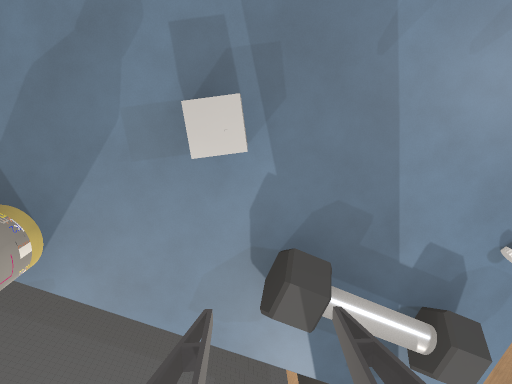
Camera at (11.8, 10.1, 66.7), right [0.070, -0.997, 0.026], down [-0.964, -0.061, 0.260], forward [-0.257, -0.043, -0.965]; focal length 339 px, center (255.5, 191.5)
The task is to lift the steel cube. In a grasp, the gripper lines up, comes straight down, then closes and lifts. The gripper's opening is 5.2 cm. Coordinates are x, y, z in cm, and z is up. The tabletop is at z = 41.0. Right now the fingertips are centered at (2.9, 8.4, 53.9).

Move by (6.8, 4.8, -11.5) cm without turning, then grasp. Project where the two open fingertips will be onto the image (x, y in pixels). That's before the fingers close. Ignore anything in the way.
(163, 128) and (237, 128)

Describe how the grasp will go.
A finger hits the steel cube on the way in.
